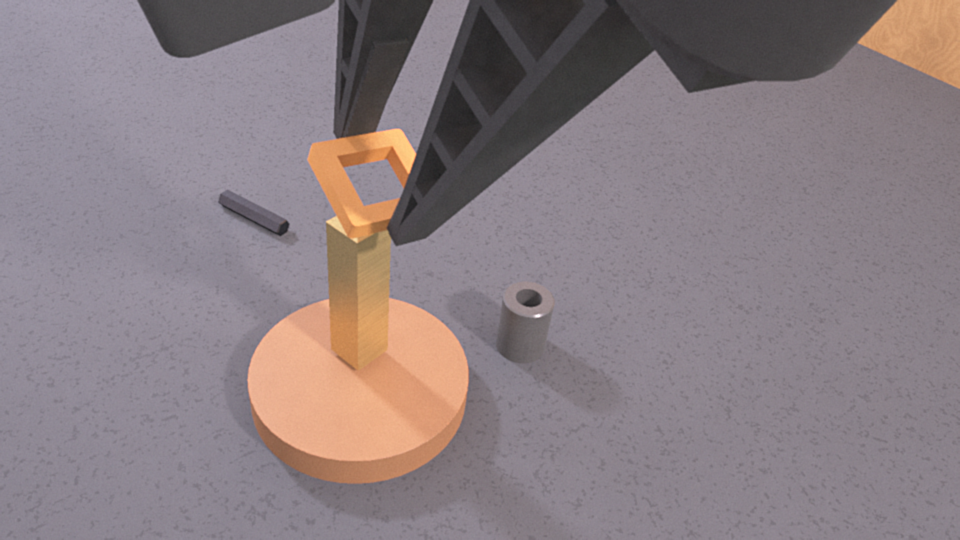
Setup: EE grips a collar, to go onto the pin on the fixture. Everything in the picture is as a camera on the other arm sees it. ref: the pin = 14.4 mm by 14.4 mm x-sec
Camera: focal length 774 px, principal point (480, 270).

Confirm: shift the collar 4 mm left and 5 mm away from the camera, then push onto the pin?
Not yet. Tilt the collar's rear end 14° left and 16° away from the camera, pivoting on its lower end. Turn it 16° counterclockwise, as seen from its rear end. Then make that move, and slide it straight on.
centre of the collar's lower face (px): (373, 188)
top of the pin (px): (358, 217)
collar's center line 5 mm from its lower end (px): (377, 177)
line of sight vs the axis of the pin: 53°
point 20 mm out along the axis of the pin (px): (358, 163)
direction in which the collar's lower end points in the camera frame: [-0.35, 0.53, 0.77]
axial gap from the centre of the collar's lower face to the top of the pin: 15 mm
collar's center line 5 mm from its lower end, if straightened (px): (373, 174)
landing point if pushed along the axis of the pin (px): (372, 226)
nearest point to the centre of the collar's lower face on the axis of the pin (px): (358, 178)
